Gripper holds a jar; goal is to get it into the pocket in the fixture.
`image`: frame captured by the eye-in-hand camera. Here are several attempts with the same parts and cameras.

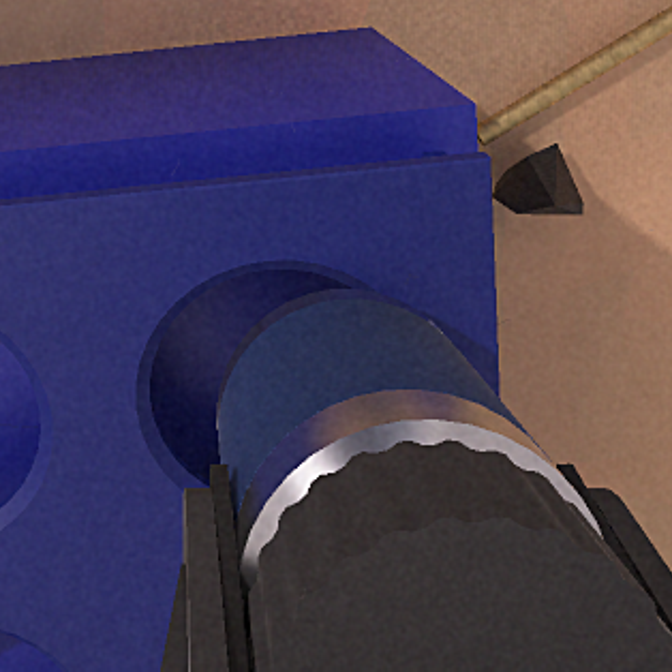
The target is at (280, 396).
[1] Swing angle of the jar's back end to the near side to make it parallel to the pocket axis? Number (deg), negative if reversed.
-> -8.6

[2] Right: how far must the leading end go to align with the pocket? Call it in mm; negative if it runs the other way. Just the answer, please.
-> -7.8
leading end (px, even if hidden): (342, 408)
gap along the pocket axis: 4.9 mm

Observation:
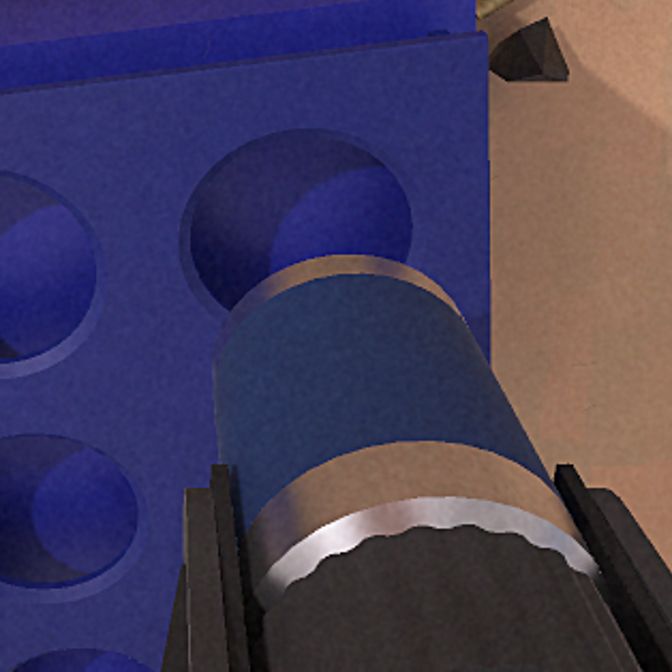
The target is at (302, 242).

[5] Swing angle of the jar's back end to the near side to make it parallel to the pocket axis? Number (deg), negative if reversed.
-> 0.0

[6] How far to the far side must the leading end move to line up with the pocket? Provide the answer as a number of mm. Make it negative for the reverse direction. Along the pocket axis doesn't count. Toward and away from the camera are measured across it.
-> 0.0

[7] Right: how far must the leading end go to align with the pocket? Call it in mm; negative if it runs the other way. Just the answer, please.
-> 0.0
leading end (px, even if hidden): (337, 357)
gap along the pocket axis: 29.2 mm

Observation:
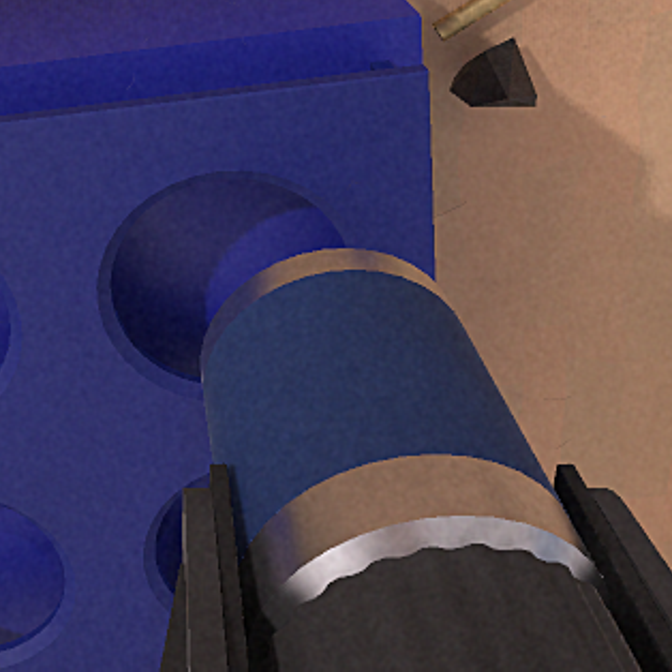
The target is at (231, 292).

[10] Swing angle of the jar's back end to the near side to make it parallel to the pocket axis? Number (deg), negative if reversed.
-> 4.4

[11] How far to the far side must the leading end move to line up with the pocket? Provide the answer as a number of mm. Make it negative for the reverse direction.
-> 0.1

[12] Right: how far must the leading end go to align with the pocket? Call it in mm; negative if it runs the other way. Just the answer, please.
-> -11.4
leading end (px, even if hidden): (326, 346)
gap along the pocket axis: 16.4 mm

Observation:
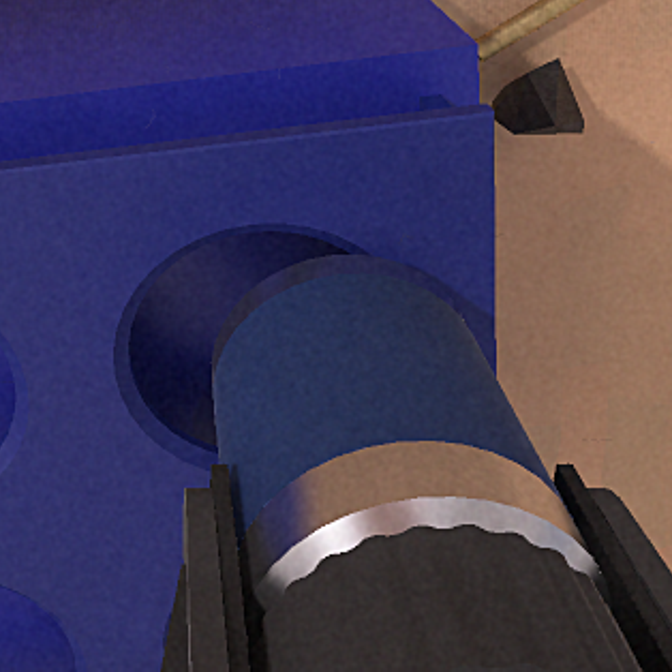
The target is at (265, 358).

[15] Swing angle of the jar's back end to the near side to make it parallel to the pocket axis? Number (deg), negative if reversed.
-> 0.0

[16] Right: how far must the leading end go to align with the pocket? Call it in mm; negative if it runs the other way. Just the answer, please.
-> -9.3
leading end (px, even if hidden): (337, 357)
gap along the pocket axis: 0.2 mm

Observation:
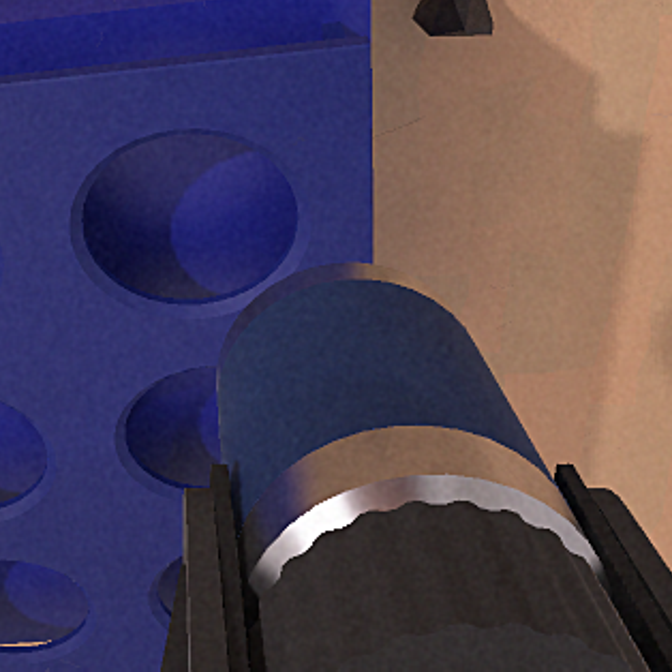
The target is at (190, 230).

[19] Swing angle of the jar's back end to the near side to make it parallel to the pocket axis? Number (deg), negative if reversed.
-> -13.9

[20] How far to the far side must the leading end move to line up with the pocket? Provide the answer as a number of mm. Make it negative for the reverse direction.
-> 0.5

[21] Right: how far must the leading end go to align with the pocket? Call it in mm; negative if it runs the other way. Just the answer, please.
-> -19.4
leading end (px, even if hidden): (342, 370)
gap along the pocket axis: 33.6 mm

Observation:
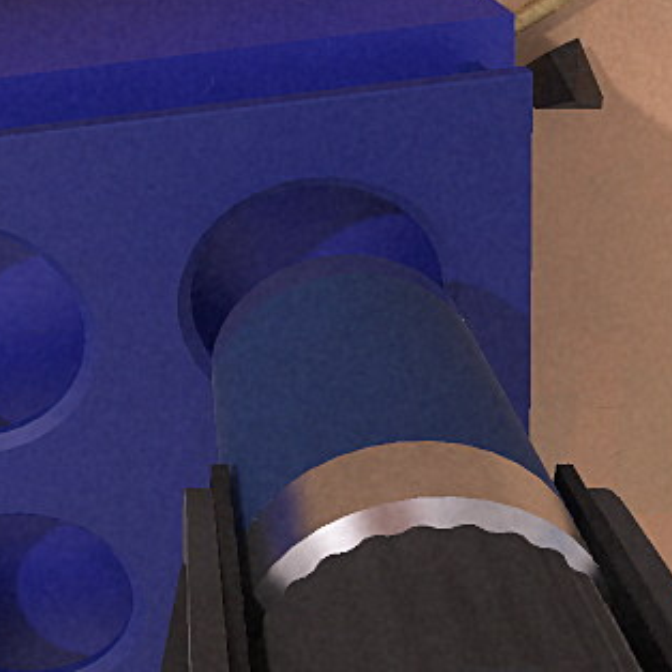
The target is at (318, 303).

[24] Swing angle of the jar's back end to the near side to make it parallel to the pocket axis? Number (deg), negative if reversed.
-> 0.0

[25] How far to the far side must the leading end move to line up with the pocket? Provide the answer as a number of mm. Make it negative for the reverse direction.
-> -1.0

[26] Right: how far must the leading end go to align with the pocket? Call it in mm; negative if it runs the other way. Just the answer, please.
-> -0.4
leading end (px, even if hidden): (337, 357)
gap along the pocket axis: 11.0 mm
